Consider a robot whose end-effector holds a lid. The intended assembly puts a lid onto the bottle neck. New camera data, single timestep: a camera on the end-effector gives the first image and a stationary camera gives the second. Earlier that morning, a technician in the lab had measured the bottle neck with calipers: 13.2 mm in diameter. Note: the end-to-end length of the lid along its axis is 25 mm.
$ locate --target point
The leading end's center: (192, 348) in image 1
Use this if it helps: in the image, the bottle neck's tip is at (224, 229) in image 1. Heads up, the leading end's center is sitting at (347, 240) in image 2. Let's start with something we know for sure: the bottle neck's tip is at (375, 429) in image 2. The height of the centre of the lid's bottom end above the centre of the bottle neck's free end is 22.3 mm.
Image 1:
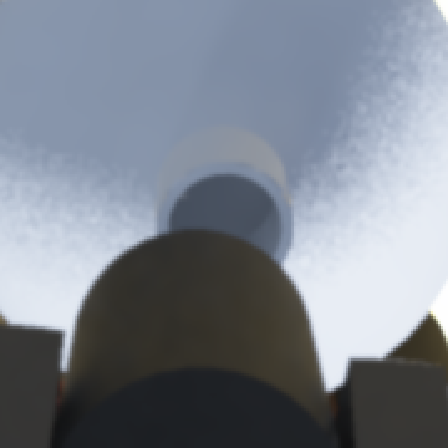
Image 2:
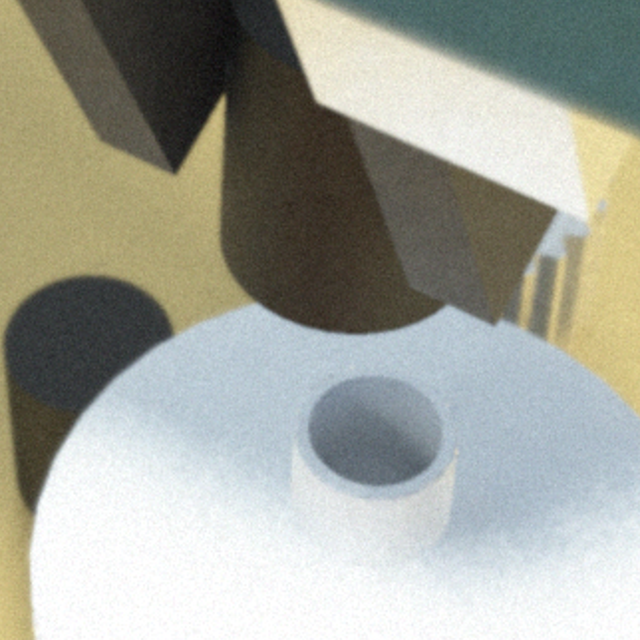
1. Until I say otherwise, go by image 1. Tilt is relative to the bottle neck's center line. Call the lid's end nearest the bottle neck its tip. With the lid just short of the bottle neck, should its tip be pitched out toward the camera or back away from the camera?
Out toward the camera
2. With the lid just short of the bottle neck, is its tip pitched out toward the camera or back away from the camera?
Back away from the camera
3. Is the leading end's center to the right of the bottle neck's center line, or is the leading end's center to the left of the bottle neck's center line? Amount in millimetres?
left, 3.2 mm
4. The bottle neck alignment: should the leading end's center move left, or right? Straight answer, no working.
right
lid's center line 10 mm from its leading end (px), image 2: (355, 145)
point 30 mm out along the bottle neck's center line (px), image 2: (392, 185)
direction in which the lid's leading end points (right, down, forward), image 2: [0.01, 0.73, 0.68]
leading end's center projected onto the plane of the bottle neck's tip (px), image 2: (337, 417)
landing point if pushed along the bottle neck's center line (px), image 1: (190, 231)
